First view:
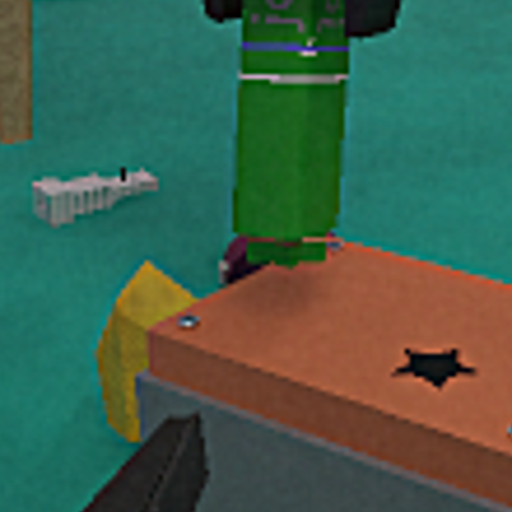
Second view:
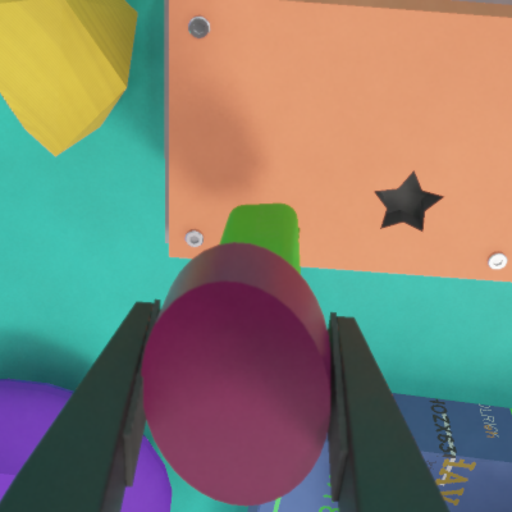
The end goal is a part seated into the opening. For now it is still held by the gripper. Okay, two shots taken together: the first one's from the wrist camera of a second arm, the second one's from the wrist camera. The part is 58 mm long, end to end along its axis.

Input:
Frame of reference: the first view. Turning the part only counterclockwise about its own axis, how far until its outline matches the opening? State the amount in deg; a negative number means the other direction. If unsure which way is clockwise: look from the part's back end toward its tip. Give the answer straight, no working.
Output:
-9

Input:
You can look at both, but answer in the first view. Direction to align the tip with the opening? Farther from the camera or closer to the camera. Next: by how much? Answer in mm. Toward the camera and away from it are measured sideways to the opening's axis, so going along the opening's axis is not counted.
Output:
13.4 mm closer

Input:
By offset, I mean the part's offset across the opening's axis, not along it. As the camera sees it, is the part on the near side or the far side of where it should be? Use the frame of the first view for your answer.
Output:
the far side

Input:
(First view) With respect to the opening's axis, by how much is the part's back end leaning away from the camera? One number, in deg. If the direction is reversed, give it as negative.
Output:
9

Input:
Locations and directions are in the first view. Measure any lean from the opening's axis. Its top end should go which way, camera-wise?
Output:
Toward the camera.

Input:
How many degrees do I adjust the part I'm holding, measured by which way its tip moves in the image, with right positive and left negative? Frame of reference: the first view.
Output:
2°

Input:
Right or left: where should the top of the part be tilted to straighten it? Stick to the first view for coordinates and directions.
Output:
left
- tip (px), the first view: (285, 259)
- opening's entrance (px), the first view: (434, 366)
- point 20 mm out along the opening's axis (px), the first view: (441, 253)
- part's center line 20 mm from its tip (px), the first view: (290, 142)
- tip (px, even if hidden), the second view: (266, 238)
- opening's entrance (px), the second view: (407, 204)
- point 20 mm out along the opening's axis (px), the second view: (420, 255)
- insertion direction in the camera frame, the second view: [0.04, -0.60, 0.80]
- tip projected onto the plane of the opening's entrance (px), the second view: (268, 206)
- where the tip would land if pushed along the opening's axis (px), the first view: (285, 328)
